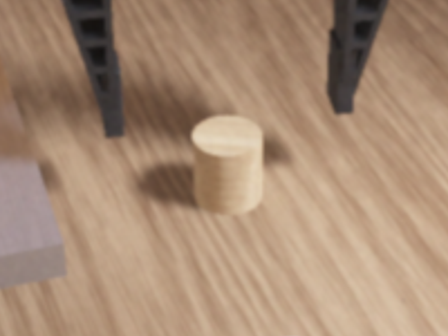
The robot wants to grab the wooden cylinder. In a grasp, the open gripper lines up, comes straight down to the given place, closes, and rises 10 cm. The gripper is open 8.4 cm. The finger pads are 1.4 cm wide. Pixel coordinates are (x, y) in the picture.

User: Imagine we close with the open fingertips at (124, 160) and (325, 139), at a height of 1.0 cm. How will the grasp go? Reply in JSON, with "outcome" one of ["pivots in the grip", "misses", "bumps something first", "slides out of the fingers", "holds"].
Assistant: {"outcome": "slides out of the fingers"}
